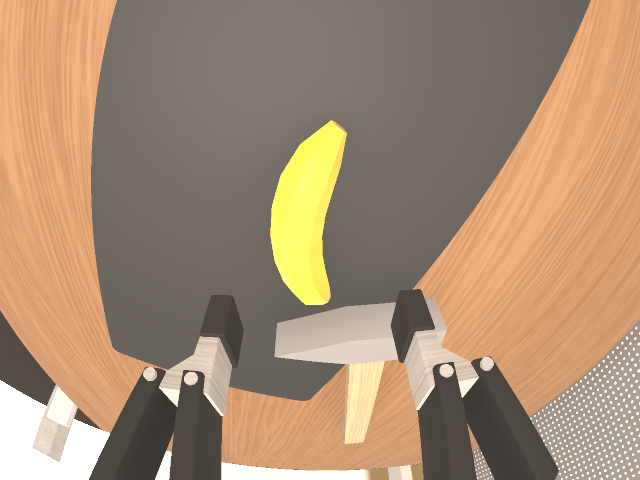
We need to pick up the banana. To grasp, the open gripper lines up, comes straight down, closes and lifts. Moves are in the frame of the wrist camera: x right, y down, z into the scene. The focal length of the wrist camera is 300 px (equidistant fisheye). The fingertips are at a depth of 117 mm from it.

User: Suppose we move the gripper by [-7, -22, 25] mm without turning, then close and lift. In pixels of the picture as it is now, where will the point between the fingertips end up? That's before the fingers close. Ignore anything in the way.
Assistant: [302, 255]

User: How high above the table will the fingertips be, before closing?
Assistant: 26 mm

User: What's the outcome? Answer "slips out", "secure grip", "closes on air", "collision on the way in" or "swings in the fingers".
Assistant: closes on air

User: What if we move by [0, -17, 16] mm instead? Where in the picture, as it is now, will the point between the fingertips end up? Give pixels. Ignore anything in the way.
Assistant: [317, 268]

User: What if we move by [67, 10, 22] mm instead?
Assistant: [449, 317]

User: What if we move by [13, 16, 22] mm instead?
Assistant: [345, 333]

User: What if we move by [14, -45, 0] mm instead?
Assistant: [351, 199]

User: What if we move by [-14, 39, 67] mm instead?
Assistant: [295, 346]

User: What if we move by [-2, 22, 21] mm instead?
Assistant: [313, 346]

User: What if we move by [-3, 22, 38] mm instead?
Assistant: [312, 335]

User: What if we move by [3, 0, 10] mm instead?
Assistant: [322, 307]
